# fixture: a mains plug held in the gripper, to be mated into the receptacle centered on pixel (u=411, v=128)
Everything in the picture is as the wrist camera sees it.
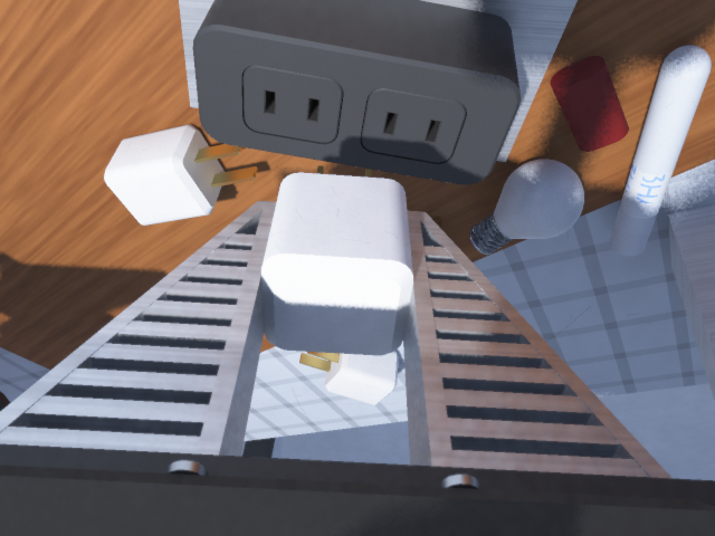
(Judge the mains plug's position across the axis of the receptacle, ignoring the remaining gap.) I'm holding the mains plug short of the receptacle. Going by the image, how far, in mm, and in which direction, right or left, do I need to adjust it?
17.3 mm, right

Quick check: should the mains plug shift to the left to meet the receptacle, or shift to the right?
It should shift to the right.

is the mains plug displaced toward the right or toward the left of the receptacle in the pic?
toward the left

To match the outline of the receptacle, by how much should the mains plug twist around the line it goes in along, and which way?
Clockwise, 4.5°.

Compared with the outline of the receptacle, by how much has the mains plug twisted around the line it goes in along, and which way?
Anticlockwise, 4.5°.

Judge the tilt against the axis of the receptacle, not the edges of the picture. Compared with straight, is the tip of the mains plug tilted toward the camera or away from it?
The tip is tilted 11.5° away from the camera.

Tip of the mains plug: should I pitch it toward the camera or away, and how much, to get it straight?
Toward, 11.5°

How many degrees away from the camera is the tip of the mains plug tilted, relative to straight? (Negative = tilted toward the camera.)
11.5°

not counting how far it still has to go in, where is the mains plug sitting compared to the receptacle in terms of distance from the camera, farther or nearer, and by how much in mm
farther, 1.2 mm

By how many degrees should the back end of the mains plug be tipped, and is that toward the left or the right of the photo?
4.0°, toward the left.
